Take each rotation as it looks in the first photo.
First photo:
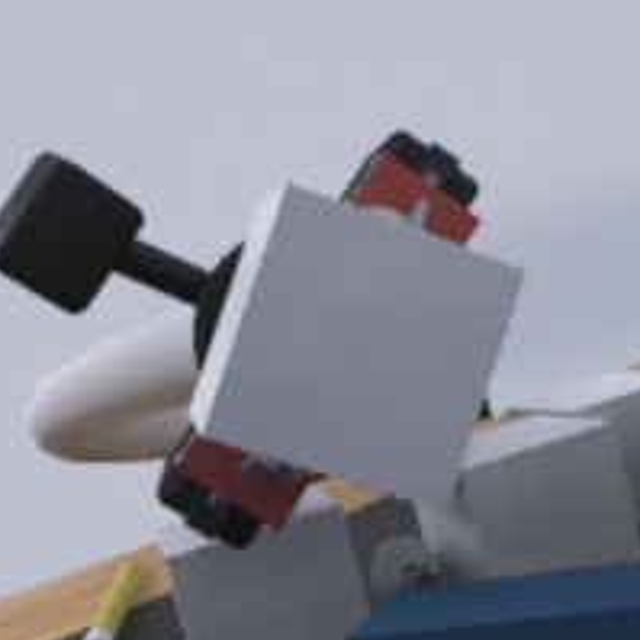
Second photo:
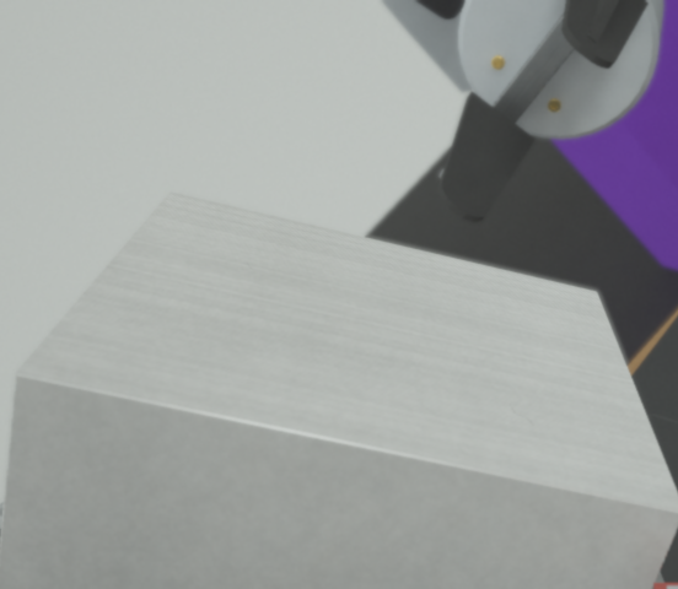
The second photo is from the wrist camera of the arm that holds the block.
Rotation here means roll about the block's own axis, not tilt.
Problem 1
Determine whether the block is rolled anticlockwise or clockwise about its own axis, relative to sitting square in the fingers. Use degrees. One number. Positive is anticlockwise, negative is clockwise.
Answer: 15
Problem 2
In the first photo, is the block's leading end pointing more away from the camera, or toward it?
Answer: Toward
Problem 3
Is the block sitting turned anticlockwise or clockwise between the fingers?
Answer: Anticlockwise
